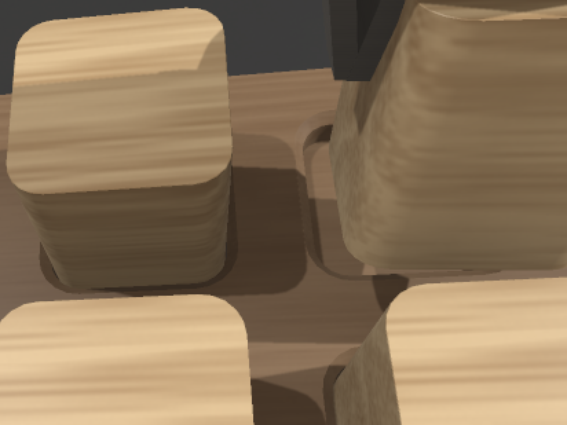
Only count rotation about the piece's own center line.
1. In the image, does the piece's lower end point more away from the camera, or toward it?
away

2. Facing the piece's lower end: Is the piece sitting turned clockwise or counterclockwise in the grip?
counterclockwise
